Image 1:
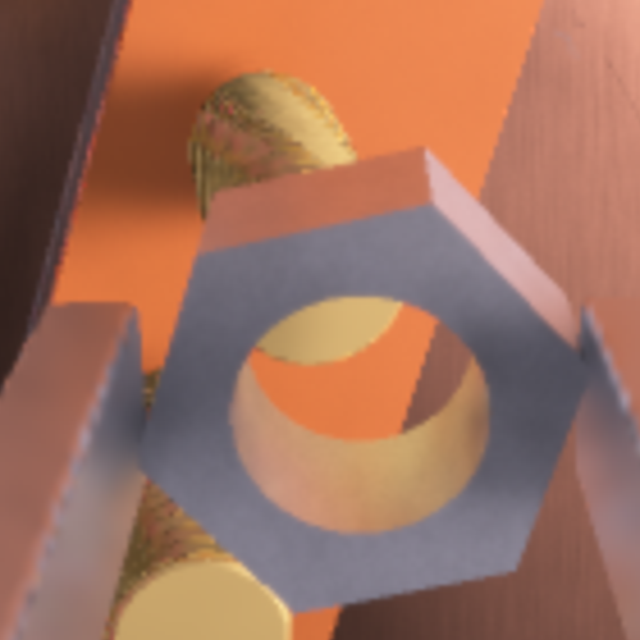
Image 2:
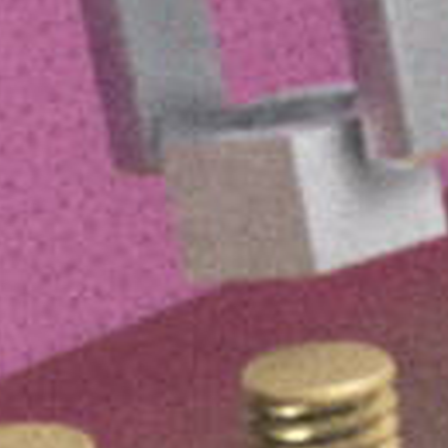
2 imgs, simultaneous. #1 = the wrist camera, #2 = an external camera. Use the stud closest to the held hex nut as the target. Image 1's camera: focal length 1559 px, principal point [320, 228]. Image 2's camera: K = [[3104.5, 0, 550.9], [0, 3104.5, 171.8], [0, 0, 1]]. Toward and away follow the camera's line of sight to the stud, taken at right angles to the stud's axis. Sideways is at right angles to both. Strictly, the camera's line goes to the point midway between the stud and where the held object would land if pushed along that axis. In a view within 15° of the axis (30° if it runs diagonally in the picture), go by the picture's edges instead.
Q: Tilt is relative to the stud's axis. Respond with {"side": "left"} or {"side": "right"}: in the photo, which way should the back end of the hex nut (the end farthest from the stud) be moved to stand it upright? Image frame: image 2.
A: {"side": "right"}
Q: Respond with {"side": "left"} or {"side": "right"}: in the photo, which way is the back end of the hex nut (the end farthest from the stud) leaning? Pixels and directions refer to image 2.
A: {"side": "left"}
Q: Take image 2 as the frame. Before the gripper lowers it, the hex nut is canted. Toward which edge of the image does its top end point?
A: Left
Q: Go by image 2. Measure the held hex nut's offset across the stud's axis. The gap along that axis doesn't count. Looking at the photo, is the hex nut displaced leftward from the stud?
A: No
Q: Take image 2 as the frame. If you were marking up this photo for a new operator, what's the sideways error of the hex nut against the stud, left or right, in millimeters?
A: Right, 1.7 mm
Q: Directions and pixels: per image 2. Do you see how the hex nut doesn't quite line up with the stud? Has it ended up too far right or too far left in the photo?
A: It's ended up too far right.
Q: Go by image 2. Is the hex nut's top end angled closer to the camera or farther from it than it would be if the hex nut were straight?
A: It's angled farther from the camera.
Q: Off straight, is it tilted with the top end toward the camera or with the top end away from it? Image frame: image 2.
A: Top away
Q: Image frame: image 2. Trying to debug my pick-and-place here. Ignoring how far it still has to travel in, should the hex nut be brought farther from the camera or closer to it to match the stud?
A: Farther
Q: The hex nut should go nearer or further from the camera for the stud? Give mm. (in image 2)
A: Further, 1.7 mm.
